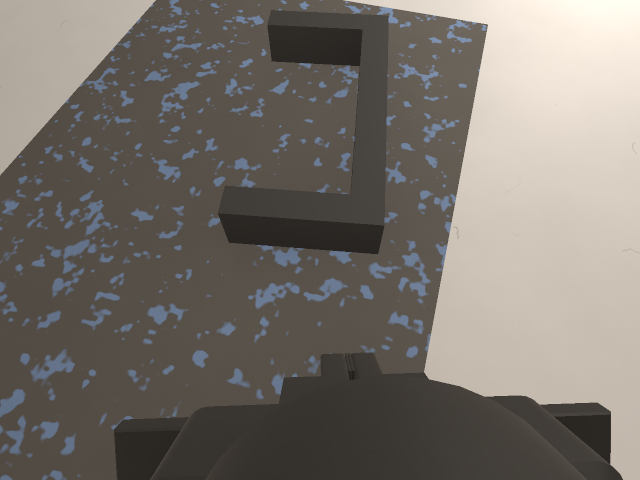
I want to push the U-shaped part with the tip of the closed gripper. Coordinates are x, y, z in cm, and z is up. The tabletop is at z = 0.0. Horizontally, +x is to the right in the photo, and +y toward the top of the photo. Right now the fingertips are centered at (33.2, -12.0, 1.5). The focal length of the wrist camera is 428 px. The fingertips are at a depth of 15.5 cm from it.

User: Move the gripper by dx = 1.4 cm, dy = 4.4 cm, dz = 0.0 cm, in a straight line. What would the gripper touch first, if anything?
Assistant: Nothing

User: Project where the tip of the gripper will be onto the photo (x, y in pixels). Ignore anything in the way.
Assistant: (377, 271)

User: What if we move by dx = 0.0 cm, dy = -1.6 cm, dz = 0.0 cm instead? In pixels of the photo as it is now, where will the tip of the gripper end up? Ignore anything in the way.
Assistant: (349, 427)

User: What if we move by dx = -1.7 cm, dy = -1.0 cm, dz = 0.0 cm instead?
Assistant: (299, 409)

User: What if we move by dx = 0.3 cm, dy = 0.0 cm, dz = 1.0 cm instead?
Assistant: (359, 372)
